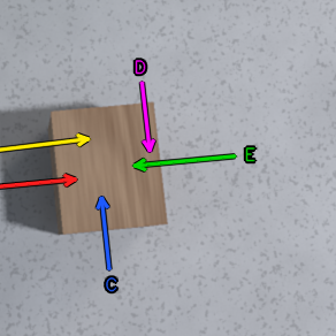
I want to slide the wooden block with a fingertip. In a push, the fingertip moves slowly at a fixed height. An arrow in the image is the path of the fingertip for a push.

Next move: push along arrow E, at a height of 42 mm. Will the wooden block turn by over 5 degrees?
No.
